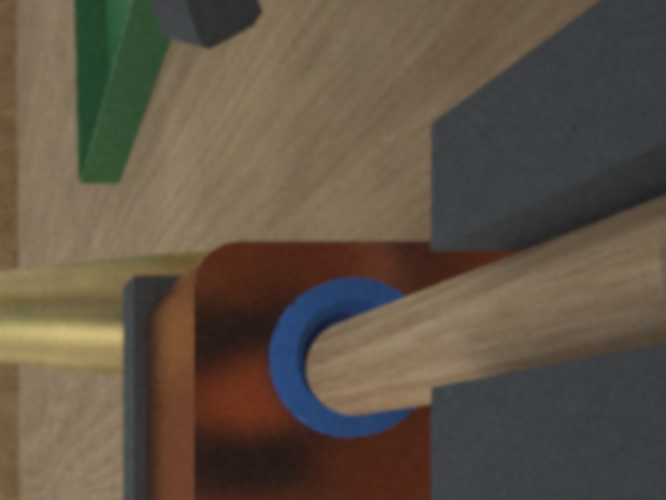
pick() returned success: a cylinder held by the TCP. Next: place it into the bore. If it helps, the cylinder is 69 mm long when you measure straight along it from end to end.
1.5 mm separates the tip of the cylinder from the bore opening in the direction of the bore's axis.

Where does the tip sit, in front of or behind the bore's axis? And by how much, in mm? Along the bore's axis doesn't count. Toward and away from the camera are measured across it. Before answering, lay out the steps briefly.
Tip at [348, 369], bore at [353, 356]
Gap along the axis ≈ 1.5 mm
Pushed straight in, it lands at [344, 370]
Its miss has a component of 12.6 px toward the viewer
Scale that way ≈ 7.53 px/mm
Offset = 12.6 / 7.53 = 1.7 mm
Answer: In front, 1.7 mm

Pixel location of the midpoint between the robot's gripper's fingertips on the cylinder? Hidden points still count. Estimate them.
[545, 322]

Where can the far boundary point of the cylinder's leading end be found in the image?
[381, 360]

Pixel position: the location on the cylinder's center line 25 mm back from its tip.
[441, 344]

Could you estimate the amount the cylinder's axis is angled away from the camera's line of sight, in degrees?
22°

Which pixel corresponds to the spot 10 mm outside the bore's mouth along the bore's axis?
[386, 347]
